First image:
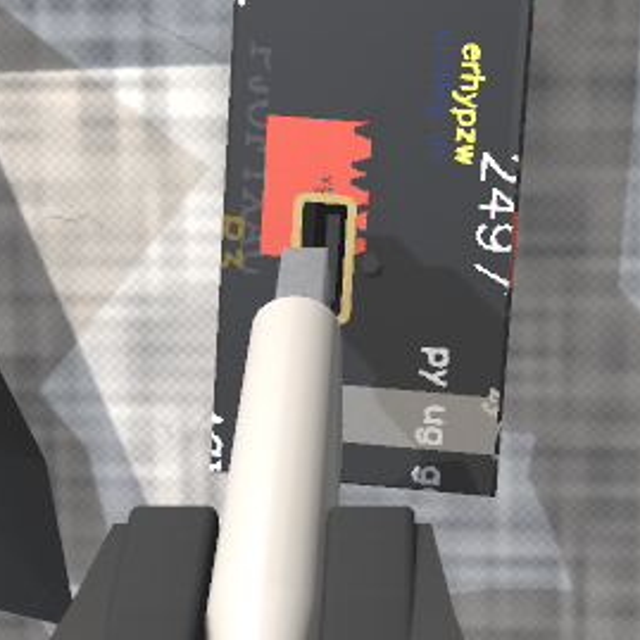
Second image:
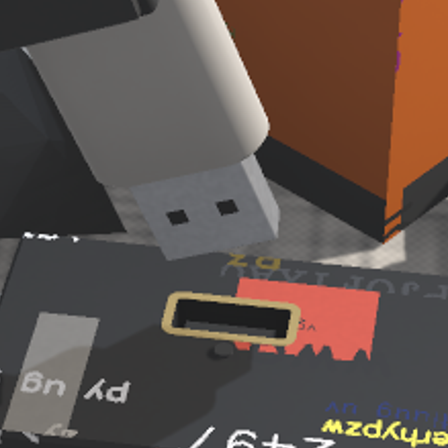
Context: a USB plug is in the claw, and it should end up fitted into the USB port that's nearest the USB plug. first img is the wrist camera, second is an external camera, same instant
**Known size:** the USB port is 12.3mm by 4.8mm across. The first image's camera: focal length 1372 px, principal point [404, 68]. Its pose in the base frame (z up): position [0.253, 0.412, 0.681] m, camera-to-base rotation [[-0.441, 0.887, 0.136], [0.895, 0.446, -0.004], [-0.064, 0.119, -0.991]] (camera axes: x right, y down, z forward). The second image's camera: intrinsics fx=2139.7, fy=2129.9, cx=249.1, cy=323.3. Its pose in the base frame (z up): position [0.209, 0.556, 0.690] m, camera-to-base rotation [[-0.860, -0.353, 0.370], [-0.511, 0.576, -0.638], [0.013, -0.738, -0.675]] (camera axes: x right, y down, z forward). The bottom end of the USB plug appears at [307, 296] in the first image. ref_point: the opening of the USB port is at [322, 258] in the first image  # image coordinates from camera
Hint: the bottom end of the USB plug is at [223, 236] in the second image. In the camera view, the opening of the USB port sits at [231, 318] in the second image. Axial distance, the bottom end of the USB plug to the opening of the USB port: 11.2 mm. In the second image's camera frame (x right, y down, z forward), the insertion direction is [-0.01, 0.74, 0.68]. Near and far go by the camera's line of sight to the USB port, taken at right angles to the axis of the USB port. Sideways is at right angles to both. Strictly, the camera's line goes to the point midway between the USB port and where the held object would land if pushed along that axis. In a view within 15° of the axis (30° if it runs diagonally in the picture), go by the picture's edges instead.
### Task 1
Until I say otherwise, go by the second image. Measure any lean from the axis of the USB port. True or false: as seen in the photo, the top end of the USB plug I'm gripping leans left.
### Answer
True

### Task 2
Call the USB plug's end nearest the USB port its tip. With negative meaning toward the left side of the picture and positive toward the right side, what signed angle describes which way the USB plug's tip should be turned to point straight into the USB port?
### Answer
-20°

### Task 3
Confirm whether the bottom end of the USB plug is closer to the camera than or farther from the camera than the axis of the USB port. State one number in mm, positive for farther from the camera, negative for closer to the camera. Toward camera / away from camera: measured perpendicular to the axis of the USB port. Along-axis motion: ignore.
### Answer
0.2

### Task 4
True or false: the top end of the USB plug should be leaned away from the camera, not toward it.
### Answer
True

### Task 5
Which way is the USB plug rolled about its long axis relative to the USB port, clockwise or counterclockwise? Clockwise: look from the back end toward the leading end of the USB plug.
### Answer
counterclockwise

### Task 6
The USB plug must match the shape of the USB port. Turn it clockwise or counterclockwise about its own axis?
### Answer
clockwise

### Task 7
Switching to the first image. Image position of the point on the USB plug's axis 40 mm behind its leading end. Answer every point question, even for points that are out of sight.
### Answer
[272, 625]

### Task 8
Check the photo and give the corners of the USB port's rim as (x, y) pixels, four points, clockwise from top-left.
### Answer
[303, 200], [347, 204], [340, 316], [296, 312]

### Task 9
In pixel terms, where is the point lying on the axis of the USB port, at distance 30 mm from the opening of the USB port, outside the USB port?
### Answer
[278, 349]

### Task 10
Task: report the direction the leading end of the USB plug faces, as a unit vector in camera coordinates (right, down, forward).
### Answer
[0.00, -0.45, 0.89]

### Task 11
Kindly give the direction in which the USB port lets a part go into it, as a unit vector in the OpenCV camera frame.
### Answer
[0.06, -0.12, 0.99]

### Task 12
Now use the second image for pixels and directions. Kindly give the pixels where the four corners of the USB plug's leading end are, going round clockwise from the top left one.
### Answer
[171, 232], [280, 210], [277, 240], [167, 262]

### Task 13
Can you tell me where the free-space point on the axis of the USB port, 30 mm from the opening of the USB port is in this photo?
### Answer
[233, 89]

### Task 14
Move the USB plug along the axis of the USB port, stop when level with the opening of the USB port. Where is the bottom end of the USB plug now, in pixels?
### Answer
[223, 317]

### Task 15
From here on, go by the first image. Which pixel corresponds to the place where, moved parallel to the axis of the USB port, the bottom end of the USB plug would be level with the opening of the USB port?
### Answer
[321, 266]

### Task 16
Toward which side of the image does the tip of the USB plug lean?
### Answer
Left
